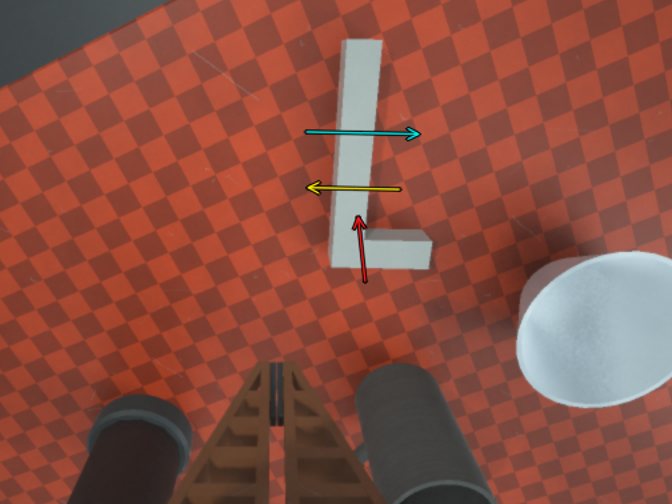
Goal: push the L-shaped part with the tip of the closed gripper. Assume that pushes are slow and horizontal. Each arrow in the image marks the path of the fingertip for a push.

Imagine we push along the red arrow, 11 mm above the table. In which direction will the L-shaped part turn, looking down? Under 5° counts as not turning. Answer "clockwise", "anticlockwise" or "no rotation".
no rotation
